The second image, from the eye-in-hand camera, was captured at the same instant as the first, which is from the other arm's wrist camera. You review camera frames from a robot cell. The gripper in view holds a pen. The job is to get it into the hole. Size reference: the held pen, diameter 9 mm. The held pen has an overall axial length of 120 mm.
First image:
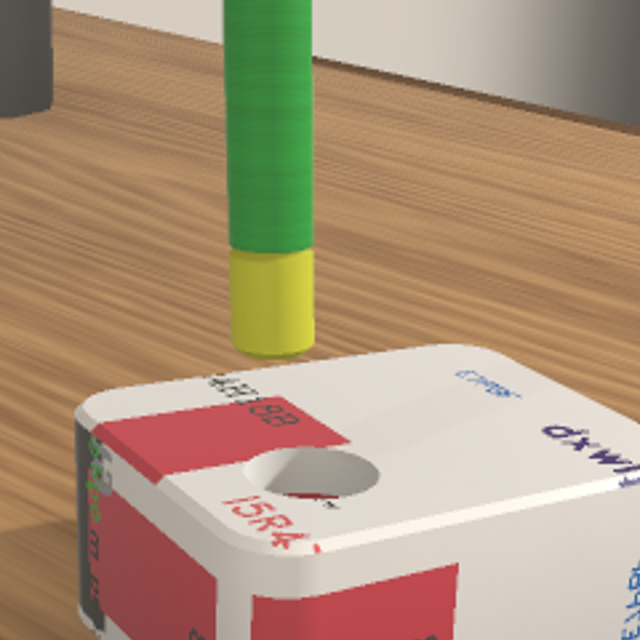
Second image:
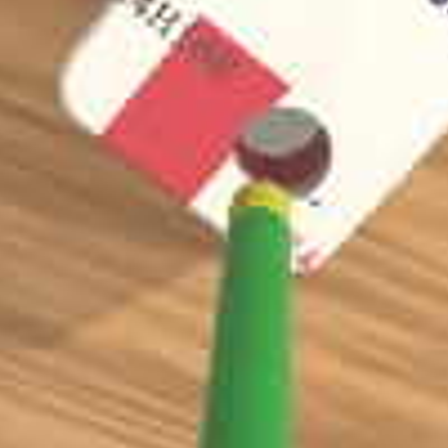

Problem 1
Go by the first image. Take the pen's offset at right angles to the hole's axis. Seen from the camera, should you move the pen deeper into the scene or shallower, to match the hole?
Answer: Deeper

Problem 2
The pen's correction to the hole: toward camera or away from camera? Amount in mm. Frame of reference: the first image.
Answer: Away from camera, 1.9 mm.

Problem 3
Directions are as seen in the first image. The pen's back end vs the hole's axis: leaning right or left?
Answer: left

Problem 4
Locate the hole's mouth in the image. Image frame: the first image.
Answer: (312, 472)

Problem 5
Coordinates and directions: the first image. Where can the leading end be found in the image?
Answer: (272, 350)

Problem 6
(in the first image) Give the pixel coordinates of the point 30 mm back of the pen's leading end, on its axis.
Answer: (268, 69)

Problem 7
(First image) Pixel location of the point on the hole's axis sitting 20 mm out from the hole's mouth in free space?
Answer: (318, 304)

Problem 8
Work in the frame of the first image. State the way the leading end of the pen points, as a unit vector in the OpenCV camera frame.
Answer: [-0.04, 0.92, 0.39]

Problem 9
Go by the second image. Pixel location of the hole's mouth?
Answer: (283, 154)

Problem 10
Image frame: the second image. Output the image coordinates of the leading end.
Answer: (260, 207)

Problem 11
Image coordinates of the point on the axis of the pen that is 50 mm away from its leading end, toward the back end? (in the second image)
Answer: (250, 358)

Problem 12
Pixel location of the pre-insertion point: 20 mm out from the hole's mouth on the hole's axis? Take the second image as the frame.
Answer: (288, 196)

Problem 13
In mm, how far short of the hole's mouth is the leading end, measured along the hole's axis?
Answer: 15.0 mm

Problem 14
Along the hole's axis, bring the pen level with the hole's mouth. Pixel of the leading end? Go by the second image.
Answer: (258, 175)

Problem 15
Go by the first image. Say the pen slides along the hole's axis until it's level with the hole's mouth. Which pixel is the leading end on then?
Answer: (269, 477)
